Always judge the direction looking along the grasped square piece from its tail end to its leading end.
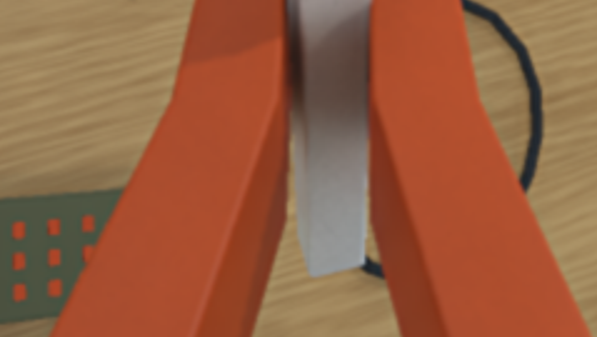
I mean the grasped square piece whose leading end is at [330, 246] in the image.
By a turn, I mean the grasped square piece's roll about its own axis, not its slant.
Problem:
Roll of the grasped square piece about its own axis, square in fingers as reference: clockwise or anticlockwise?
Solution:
anticlockwise
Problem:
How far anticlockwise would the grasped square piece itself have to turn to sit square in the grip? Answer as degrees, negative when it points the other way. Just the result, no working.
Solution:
-16
